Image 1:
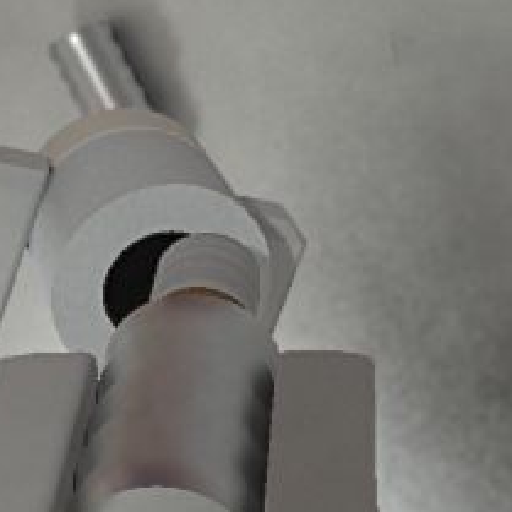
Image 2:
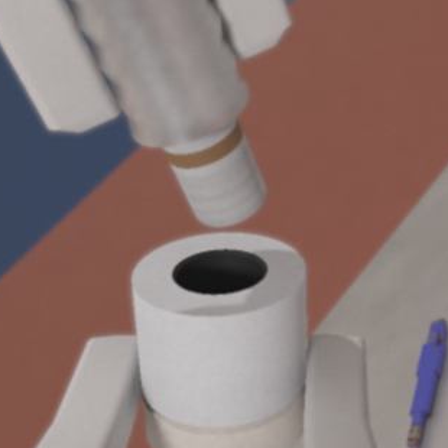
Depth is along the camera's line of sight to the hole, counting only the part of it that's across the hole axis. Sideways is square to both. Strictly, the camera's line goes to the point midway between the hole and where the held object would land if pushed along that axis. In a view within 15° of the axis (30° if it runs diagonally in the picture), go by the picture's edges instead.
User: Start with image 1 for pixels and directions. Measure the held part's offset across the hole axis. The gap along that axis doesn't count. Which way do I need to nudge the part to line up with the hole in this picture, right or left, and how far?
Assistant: Left, 4.3 mm
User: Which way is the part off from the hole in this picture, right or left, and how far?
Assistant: Right, 4.3 mm
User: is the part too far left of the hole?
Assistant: no
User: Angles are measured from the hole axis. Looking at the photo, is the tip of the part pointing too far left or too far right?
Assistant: It's pointing too far right.
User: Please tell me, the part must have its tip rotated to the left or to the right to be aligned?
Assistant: To the left.
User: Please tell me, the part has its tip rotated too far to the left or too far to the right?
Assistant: Too far to the right.
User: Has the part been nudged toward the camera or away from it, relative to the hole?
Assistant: Toward it
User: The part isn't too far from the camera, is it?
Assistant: No, it isn't.
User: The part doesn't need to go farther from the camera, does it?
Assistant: Yes, it does.
